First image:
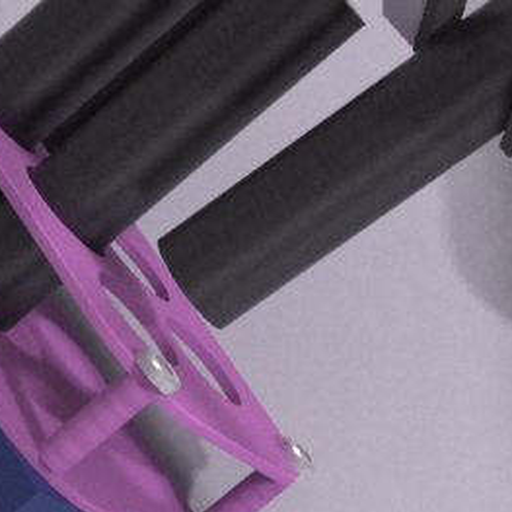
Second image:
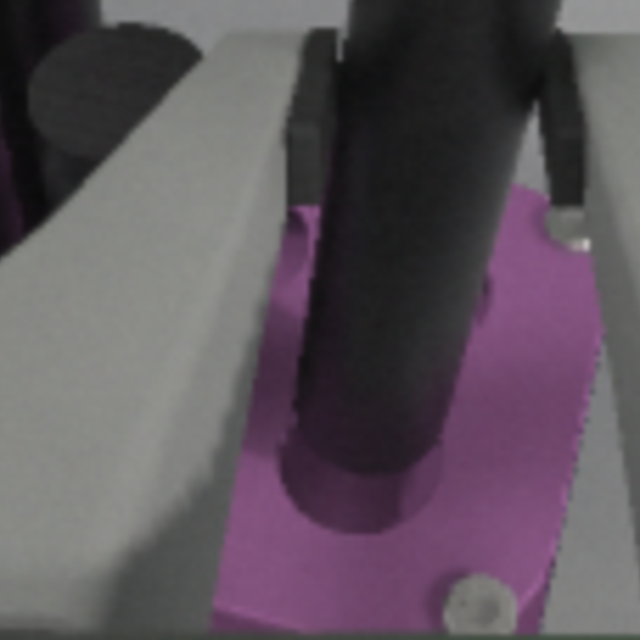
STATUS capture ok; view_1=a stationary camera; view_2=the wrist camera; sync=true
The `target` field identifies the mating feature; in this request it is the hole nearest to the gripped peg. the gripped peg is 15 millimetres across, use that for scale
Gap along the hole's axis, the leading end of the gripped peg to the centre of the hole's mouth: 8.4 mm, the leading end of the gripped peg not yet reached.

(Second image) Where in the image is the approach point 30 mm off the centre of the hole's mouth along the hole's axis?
[366, 280]
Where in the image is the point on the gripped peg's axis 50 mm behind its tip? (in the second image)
[441, 63]
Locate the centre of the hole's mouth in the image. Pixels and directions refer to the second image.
[361, 456]
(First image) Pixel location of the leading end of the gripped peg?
[190, 284]
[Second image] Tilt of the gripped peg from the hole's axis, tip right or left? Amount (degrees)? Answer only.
Left, 5°
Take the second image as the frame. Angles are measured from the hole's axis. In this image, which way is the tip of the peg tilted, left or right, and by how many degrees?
Left, 5 degrees
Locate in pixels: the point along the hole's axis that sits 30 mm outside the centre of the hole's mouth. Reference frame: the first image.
[307, 175]
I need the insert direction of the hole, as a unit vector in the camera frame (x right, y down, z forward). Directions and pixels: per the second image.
[-0.05, 0.74, 0.67]
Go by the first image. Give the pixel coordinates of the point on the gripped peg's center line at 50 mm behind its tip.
[497, 64]
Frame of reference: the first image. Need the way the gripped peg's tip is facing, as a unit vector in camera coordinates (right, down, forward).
[-0.79, 0.55, 0.26]
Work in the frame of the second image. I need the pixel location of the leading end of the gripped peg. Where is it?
[370, 403]
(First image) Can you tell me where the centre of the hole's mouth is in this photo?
[138, 318]
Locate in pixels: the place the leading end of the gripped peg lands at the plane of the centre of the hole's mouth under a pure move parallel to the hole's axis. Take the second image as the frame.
[369, 448]
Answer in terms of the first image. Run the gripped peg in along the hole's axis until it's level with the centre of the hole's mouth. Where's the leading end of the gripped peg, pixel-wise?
[143, 323]
